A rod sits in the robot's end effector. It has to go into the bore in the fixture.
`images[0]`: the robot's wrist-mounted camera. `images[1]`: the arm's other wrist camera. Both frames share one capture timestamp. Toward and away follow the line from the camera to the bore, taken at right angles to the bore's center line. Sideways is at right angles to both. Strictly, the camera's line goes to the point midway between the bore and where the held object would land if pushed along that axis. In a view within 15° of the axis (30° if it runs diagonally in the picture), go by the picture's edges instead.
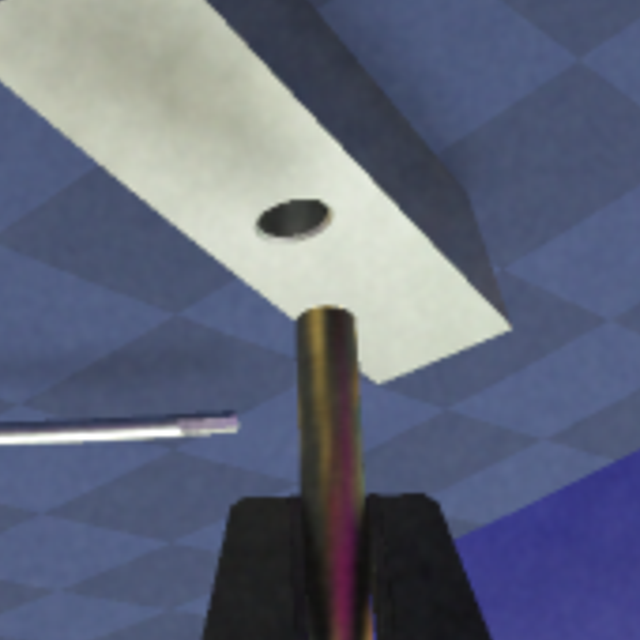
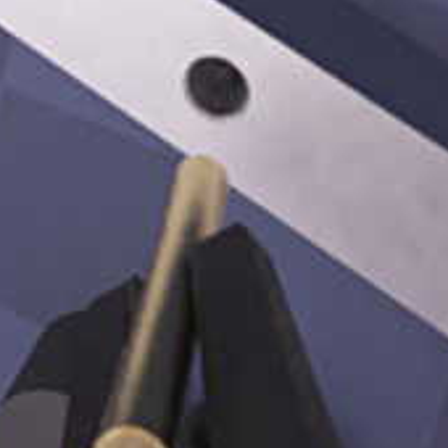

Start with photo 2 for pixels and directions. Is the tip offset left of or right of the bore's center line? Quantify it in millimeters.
Right, 3.5 mm
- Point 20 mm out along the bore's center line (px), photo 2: (173, 168)

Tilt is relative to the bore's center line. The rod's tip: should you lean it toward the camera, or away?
toward
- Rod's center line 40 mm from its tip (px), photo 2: (149, 398)
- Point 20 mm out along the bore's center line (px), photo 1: (330, 375)

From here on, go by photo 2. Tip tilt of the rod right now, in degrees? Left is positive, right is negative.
+5°

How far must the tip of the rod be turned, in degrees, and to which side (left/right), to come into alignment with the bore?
5 degrees, right
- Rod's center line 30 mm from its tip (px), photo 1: (336, 587)
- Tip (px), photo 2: (202, 180)
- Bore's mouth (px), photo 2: (216, 89)
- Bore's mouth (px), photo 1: (294, 221)
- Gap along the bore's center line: 15.3 mm
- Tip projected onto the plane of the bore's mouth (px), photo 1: (297, 201)
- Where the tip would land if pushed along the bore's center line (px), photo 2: (232, 118)

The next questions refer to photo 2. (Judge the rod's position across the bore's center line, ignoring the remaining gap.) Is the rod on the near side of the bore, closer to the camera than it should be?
No

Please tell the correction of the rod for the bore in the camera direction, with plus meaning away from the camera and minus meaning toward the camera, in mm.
-2.4 mm
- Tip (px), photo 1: (325, 318)

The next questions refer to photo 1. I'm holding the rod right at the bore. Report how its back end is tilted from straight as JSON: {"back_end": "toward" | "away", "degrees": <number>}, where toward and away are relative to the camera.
{"back_end": "toward", "degrees": 2}

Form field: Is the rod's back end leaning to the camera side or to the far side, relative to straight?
The back end leans 2° to the camera side.
